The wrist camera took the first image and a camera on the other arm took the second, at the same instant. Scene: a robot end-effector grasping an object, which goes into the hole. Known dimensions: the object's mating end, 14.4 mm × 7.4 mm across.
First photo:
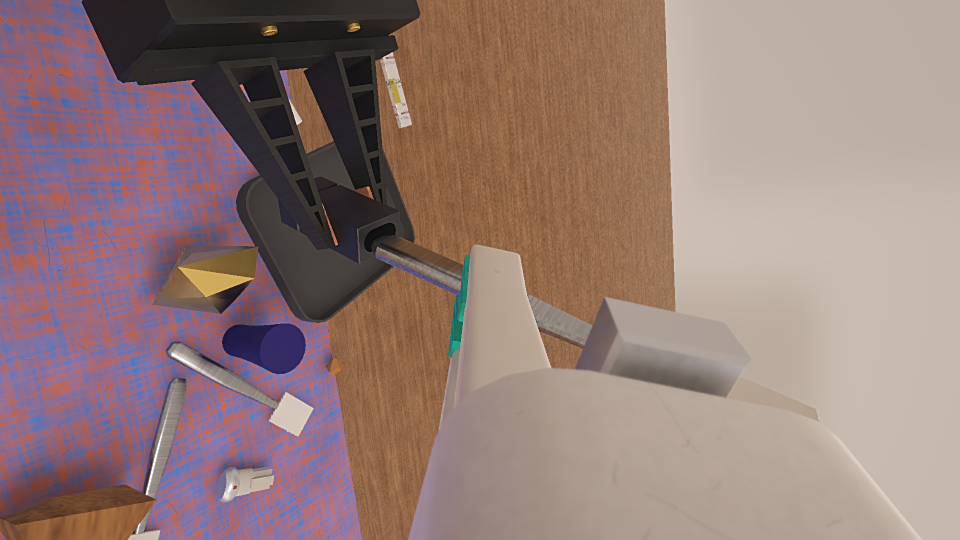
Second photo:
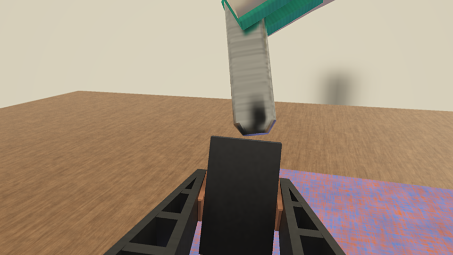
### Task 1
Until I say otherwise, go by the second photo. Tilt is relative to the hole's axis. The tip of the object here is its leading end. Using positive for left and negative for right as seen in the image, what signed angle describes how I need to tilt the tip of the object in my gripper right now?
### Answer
10.3°
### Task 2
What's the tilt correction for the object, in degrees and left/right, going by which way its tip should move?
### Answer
10.3° left
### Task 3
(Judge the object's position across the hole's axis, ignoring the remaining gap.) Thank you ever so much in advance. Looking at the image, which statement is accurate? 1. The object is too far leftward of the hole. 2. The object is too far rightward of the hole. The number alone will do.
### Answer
2
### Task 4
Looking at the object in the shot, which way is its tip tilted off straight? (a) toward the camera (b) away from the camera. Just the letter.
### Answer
a
